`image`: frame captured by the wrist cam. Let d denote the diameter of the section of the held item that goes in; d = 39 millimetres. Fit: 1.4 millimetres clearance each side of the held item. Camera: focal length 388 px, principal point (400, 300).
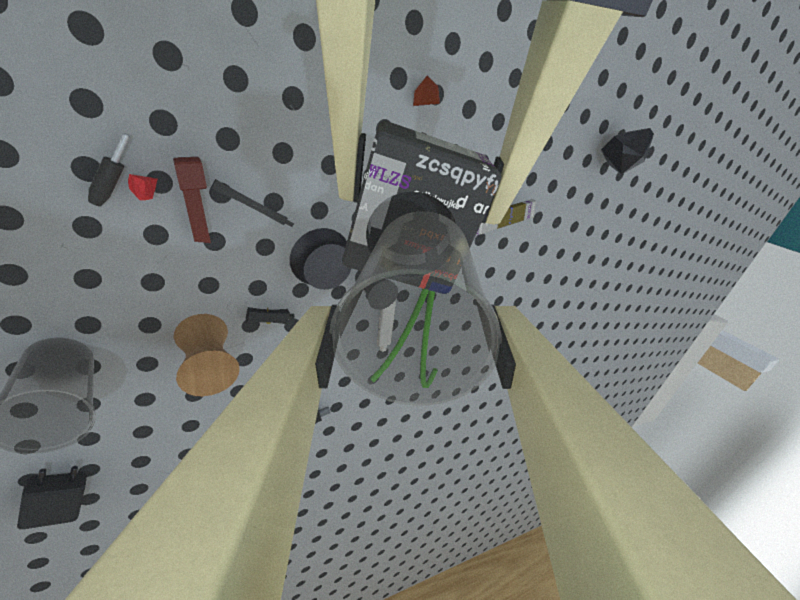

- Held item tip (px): (422, 255)
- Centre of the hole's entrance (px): (411, 236)
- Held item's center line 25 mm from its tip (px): (419, 284)
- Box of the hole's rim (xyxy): [366, 191, 457, 276]
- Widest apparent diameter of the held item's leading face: 92 px
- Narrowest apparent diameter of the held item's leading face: 83 px
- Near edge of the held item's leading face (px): (419, 211)
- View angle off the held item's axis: 25.4 deg
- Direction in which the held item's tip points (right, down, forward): [0.09, -0.53, 0.85]
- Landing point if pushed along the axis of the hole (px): (421, 240)
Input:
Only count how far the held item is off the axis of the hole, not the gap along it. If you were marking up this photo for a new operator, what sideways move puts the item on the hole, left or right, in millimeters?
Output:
Left, 4 mm
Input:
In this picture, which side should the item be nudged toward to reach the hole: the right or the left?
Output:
It should be nudged toward the left.
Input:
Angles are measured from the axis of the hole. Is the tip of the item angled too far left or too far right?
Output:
Too far right
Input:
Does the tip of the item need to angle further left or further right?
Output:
Further left
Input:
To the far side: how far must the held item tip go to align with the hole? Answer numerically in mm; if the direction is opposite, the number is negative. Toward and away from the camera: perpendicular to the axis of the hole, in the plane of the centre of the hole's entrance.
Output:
-2
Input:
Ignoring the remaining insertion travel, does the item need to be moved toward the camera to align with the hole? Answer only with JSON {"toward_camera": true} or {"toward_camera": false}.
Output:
{"toward_camera": true}
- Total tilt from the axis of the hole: 5.0 deg
